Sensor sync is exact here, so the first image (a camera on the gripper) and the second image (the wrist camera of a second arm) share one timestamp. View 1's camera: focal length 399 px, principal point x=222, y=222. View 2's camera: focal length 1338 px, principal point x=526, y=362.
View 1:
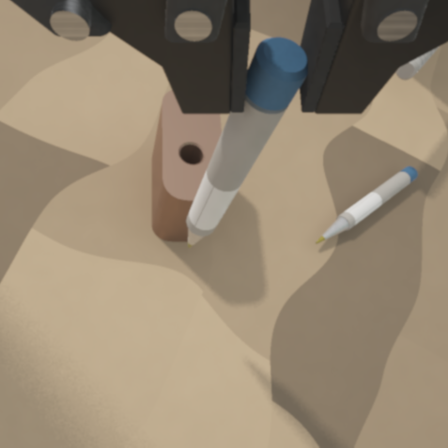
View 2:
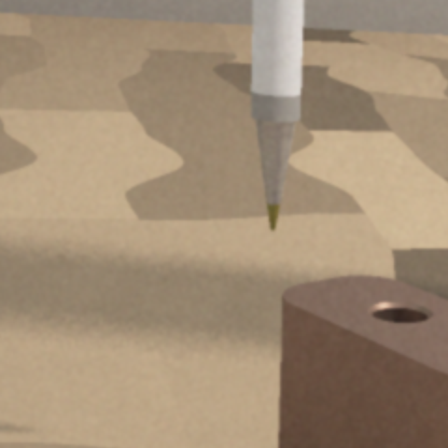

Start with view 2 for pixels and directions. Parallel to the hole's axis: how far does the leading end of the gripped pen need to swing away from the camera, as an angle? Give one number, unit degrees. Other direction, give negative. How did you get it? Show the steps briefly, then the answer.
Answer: If it were straight, the gripped pen would be seen about 75° from end-on
It's seen about 76° from end-on
Its top leans 76 - 75 = 1° away from the camera, so its leading end points towards the camera
Answer: 1

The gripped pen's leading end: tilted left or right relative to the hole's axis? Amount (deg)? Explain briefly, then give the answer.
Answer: Leading end at x=272, y=230
30 mm back along its center line: x=276, y=78
If it were straight, that would be at x=276, y=78
The difference has a component of 0.1 px left
At about 5.31 px/mm, that's 0.1 / 5.31 = 0.0 mm
Its top leans asin(0.0 / 30) = 0° that way
Answer: 0°

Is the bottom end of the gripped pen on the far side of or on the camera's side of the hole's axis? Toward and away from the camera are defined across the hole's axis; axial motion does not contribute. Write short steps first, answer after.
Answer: View 2: leading end at x=272, y=230, hole at x=400, y=312
View 1: leading end at x=189, y=246, hole at x=191, y=153
Let g be the gap along the axis, d the offset away from view 2's camera, and s the offset to the right in view 2
s ≈ -24.3 mm
In view 2 it looks 14.7 mm out along the axis: 0.95 g + 0.32 d + 0.02 s = 14.7
In view 1 it looks -31.9 mm out along the axis: 0.59 g - 0.76 d + 0.29 s = -31.9
Solving: g = 3.9 mm, d = 35.8 mm
Answer: Far side

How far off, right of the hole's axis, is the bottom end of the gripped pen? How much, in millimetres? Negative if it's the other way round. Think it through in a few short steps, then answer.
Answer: Leading end at x=272, y=230, hole at x=400, y=312
Gap along the axis ≈ 4.0 mm
Pushed straight in, it lands at x=272, y=249
Its miss has a component of 130.1 px left
Scale that way ≈ 5.34 px/mm
Offset = 130.1 / 5.34 = 24.4 mm
Answer: -24.4

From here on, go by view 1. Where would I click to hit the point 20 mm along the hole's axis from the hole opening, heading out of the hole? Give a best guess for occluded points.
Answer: x=202, y=123

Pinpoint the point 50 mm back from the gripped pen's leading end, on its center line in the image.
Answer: x=223, y=179

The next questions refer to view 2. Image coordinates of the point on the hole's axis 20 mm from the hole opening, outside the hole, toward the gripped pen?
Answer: x=406, y=202

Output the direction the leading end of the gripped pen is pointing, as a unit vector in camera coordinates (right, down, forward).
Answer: [-0.09, 0.94, 0.32]

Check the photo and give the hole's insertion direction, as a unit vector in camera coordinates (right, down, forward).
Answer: [-0.09, 0.93, 0.35]

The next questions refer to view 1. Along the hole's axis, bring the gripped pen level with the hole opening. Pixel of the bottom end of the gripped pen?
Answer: x=187, y=250

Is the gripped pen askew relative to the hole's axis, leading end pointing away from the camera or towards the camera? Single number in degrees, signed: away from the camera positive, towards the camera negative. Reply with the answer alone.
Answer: 1
